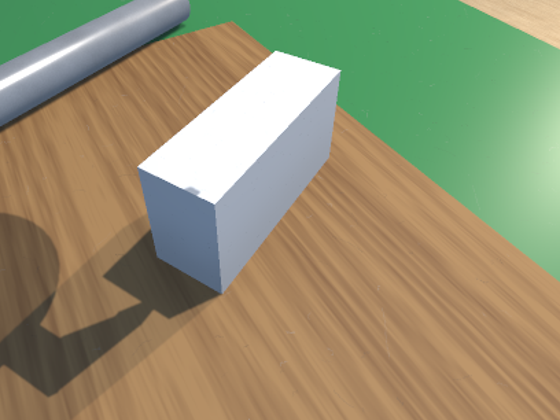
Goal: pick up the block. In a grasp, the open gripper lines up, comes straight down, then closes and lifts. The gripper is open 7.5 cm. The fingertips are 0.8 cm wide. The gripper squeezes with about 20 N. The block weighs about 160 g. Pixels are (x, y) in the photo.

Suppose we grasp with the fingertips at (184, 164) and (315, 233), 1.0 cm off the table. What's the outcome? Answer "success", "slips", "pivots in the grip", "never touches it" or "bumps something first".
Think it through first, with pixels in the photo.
Way in: clear.
The fingers overlap it by 4.3 cm from their tips.
Width at the pads: 3.4 cm
Once gripped, the pads press on it head-on.
Weight: about 160 g
Center of mass: (251, 161), 0.7 cm horizontally from the middle of where it's gripped
The pads can hold that.
Answer: success
